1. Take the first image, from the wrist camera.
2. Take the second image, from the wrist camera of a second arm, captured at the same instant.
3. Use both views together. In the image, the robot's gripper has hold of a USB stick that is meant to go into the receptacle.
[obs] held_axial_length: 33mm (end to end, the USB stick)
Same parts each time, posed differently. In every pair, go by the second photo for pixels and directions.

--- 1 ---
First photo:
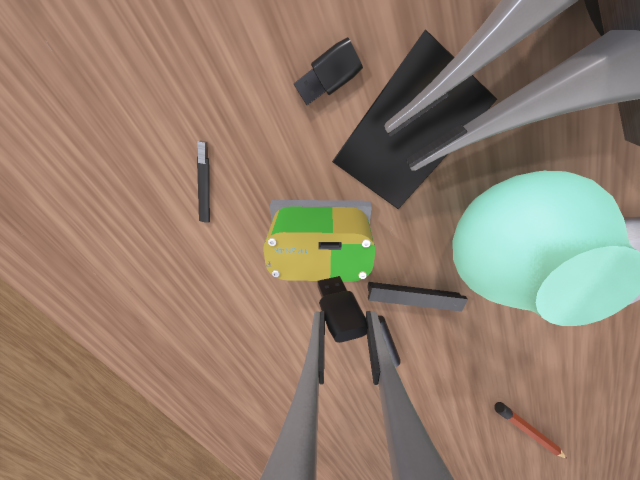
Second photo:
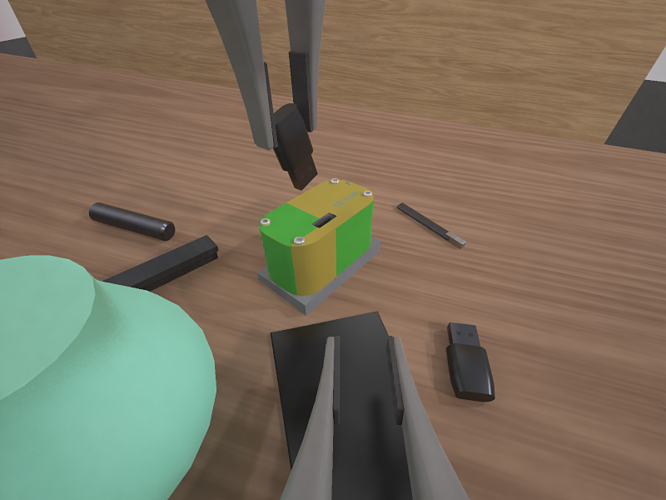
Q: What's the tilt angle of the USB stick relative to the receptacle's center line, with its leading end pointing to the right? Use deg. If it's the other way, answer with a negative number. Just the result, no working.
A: 13

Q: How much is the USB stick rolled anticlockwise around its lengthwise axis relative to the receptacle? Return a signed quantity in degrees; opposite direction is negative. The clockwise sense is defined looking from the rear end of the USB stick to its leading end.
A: 2

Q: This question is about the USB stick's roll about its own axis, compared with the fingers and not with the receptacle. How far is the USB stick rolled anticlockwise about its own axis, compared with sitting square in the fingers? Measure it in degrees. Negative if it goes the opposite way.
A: 0

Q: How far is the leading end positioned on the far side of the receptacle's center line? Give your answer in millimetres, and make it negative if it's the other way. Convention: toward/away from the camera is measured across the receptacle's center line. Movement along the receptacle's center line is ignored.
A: 7.7

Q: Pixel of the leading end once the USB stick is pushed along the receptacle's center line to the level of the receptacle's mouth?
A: [308, 211]

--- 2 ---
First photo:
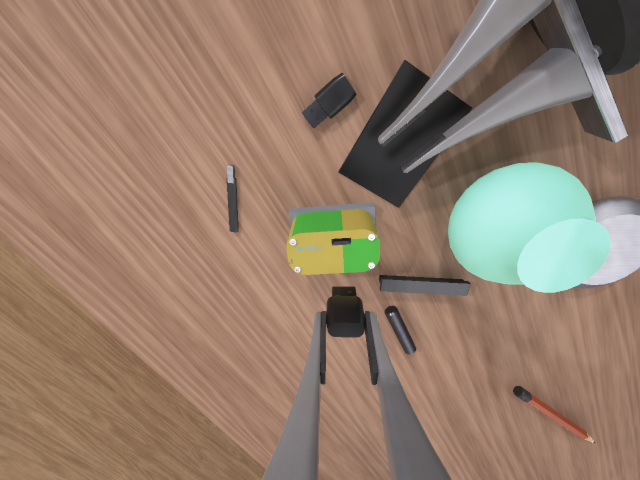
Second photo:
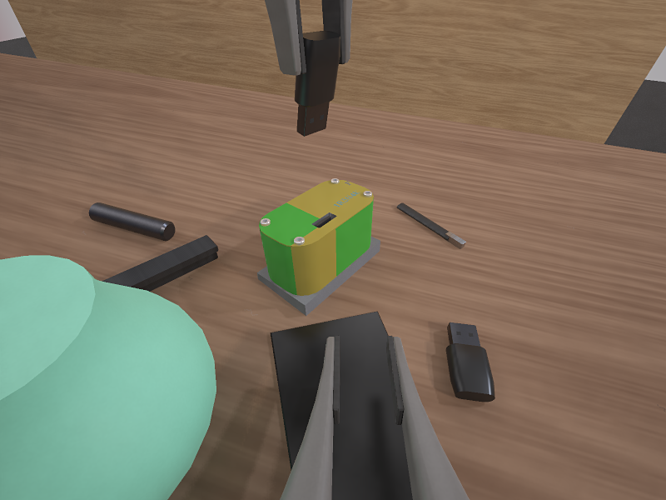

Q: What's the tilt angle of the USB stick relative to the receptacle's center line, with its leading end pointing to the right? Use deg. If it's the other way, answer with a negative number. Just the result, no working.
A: -9

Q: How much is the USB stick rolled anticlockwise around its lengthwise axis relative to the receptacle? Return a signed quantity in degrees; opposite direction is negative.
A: -4

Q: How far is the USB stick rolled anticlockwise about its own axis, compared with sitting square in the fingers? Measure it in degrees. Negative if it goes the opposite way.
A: 0

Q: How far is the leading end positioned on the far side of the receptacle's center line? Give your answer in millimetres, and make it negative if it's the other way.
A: 4.0

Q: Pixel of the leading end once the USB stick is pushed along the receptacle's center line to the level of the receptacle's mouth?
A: [316, 215]

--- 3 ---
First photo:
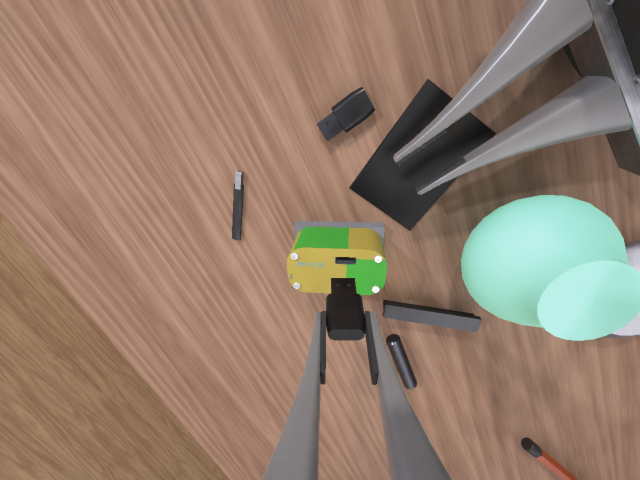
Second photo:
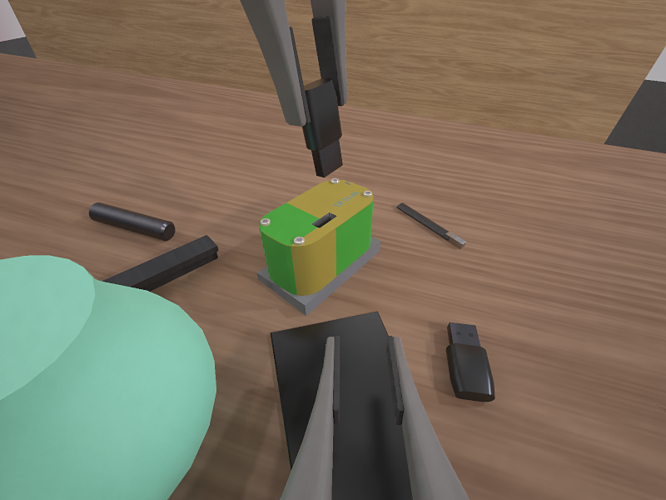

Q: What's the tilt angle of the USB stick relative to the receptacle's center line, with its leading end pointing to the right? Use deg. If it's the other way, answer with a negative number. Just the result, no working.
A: 8

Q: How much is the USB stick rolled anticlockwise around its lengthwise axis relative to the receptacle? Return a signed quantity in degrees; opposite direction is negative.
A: 0

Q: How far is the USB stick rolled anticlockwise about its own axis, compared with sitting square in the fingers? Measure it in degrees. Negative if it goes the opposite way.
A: 0

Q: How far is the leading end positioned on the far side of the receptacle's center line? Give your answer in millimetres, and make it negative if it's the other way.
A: -1.6

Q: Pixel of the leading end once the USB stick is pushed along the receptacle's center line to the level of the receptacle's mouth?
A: [331, 221]

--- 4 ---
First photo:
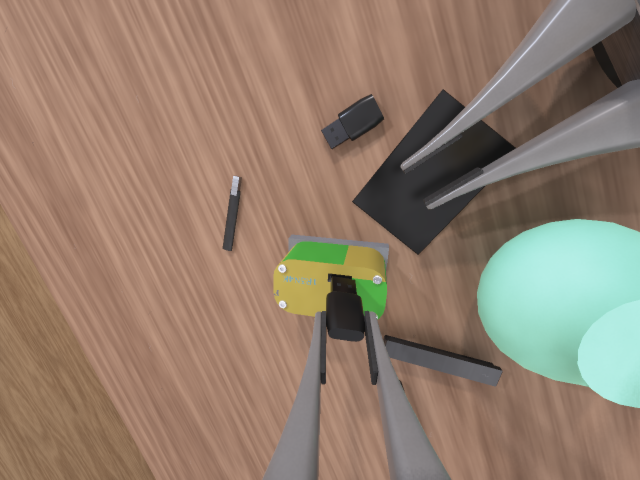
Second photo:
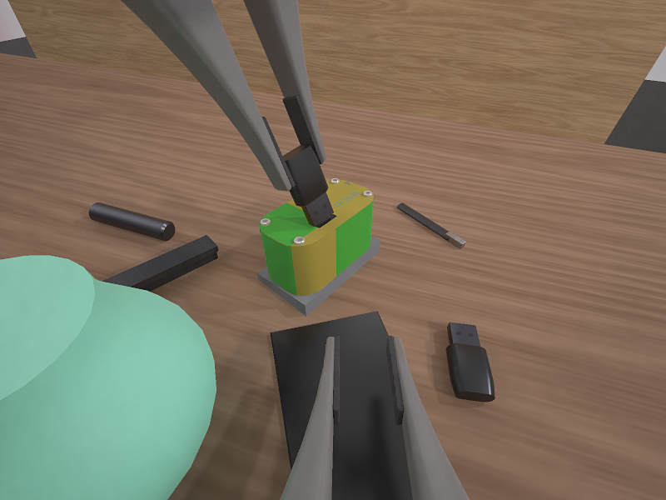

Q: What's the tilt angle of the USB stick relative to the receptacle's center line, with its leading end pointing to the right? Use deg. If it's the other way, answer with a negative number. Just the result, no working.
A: 17

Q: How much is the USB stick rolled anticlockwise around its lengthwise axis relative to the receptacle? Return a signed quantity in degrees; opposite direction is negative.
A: -10

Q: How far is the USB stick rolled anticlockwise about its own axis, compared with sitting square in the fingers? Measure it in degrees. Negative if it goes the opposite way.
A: -12

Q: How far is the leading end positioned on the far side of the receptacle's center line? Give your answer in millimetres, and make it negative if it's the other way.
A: -1.4

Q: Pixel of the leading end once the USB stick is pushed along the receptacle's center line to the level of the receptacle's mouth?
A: [321, 221]

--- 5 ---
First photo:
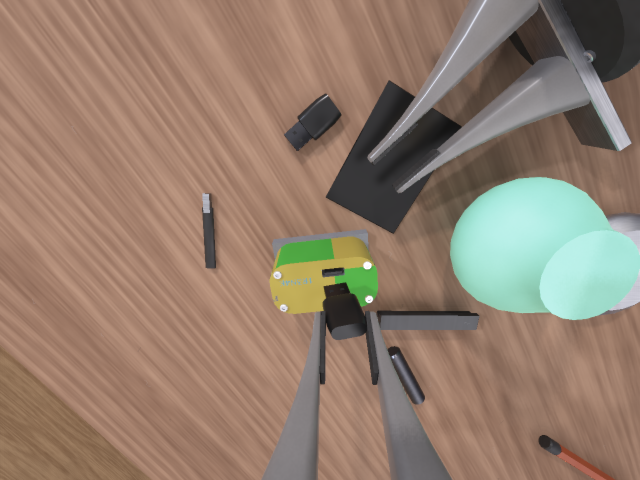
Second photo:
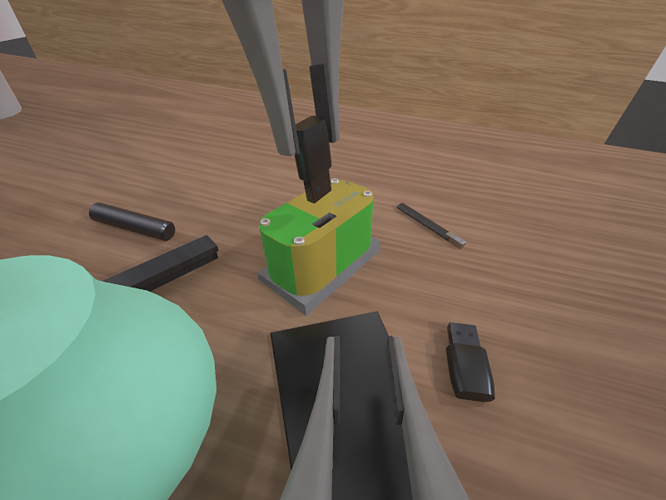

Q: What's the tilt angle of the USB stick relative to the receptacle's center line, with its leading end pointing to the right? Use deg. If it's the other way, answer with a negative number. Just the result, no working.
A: 5

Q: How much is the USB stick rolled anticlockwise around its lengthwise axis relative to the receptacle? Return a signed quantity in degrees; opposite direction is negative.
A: 1

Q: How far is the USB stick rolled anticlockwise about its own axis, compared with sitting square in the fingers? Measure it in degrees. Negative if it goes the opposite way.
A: 6

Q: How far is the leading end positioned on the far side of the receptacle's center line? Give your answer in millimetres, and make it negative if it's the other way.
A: 1.6

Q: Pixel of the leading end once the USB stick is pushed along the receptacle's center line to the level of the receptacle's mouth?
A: [320, 218]

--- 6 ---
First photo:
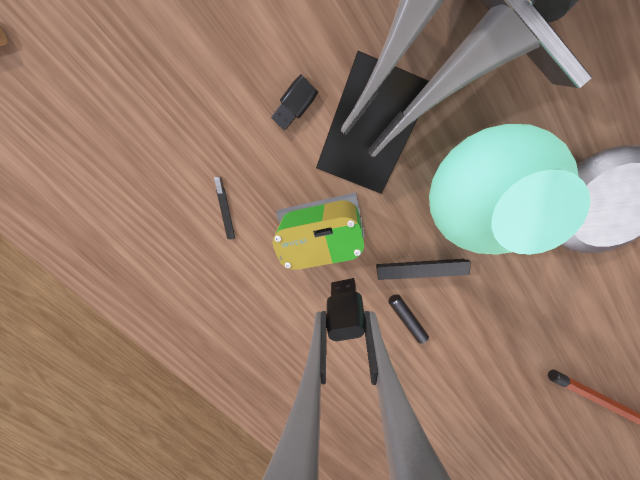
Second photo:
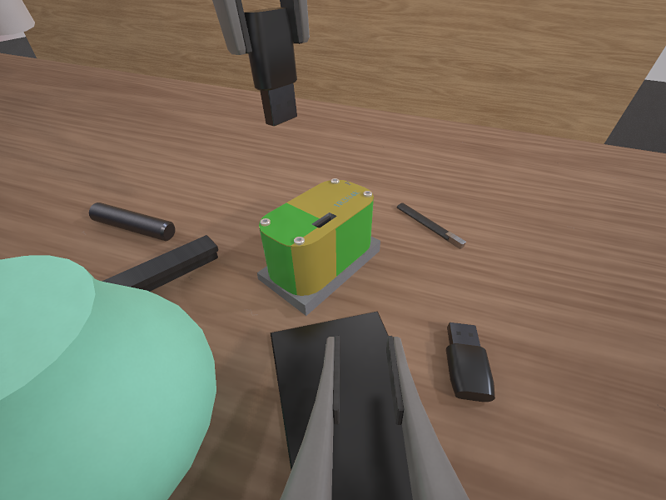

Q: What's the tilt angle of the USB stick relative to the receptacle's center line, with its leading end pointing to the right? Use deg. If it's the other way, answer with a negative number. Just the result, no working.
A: 2

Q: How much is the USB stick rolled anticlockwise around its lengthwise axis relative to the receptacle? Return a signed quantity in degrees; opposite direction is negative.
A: 1

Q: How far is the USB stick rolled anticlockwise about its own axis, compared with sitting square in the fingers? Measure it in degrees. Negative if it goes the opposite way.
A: 14

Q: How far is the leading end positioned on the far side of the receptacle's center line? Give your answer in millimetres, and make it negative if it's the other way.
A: -2.2

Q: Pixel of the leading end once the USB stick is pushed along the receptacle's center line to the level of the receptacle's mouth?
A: [294, 225]
